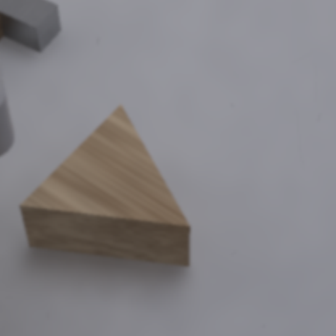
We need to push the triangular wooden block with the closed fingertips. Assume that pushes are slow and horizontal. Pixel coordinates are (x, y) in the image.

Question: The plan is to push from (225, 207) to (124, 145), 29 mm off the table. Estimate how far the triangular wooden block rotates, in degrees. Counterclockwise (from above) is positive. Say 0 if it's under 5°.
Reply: 16
